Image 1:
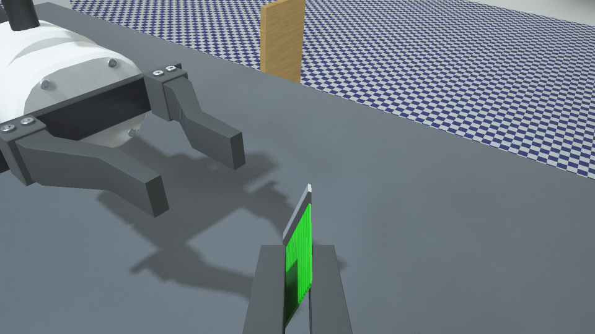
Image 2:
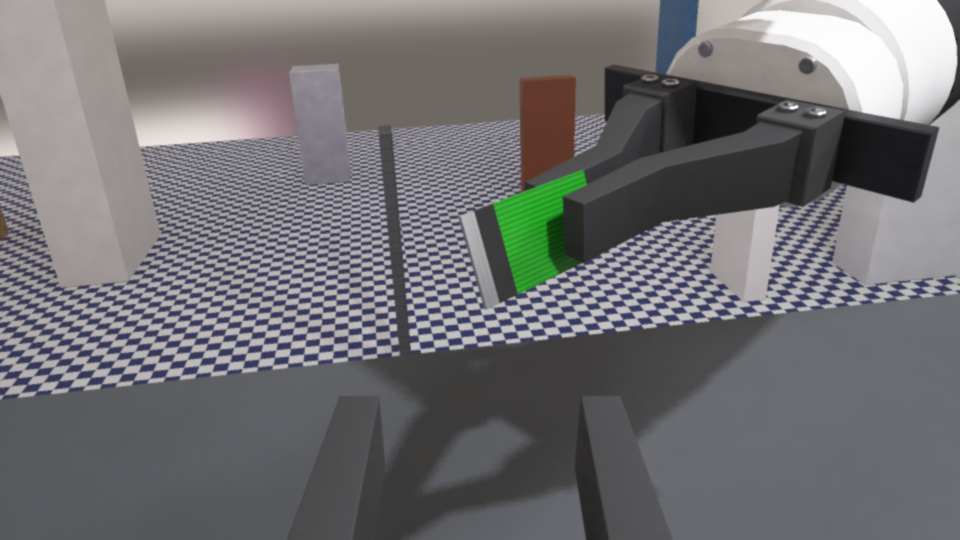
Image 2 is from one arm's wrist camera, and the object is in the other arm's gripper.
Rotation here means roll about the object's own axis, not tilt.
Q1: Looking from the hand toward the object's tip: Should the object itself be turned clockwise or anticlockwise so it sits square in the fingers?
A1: anticlockwise
